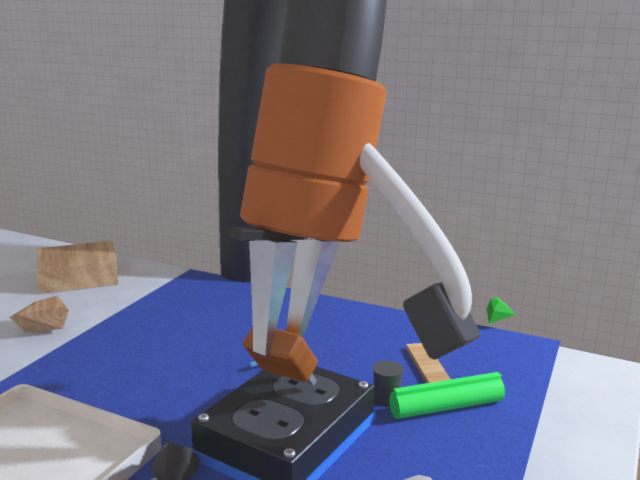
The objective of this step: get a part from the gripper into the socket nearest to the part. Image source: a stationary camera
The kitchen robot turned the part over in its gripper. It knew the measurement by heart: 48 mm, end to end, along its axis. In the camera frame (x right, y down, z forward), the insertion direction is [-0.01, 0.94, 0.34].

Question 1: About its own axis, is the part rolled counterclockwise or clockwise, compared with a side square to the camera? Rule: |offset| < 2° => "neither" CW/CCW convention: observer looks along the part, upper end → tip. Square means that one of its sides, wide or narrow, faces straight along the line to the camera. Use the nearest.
Counterclockwise
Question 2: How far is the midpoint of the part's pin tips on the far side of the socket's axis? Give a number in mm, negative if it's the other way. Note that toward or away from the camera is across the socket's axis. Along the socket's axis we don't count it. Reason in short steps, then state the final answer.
Tip at (298, 378), socket at (306, 386)
Gap along the axis ≈ 4.6 mm
Pushed straight in, it lands at (298, 384)
Its miss has a component of 2.7 px farther from the camera
Scale that way ≈ 0.79 px/mm
Offset = 2.7 / 0.79 = 3.4 mm
So: +3.4
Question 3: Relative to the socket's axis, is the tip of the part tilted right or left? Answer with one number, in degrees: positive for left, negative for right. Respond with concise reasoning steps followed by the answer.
Tip at (298, 378)
30 mm back along its center line: (281, 354)
If it were straight, that would be at (298, 338)
The difference has a component of 16.9 px left
At about 1.53 px/mm, that's 16.9 / 1.53 = 11.0 mm
Its upper end leans asin(11.0 / 30) = 22° that way, so its tip points right
So: -22
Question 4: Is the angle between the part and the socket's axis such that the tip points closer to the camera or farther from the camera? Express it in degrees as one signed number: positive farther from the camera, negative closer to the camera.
+26
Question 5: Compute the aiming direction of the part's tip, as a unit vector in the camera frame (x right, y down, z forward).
[0.35, 0.65, 0.68]
